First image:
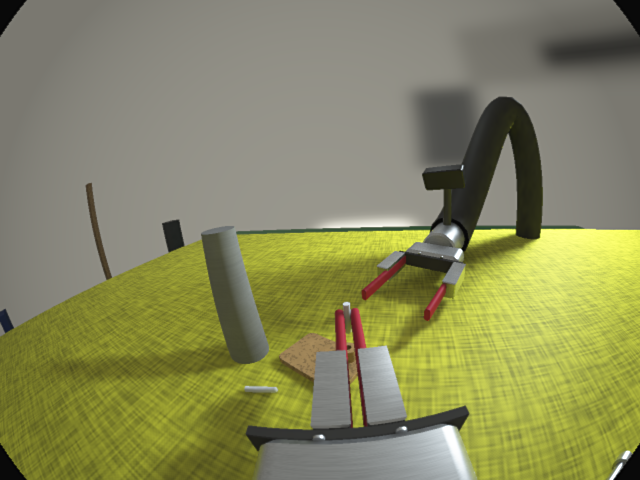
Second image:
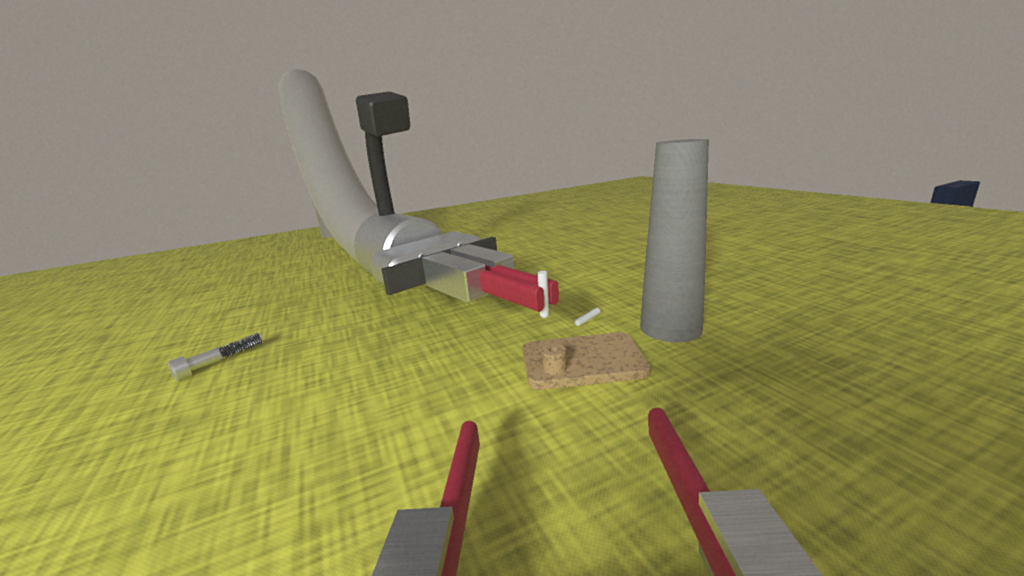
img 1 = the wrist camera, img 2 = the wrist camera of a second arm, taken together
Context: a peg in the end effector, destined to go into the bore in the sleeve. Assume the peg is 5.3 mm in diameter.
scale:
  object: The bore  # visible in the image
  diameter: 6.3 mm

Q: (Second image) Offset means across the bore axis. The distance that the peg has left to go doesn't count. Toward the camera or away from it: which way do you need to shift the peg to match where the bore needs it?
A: Toward
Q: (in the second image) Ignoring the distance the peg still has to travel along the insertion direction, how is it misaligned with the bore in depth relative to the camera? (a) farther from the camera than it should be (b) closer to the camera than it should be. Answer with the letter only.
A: a
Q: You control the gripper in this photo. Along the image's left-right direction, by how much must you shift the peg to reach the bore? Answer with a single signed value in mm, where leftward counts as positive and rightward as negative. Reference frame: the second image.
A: -4 mm
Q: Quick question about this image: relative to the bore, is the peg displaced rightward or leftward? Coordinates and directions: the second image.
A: It's displaced leftward.
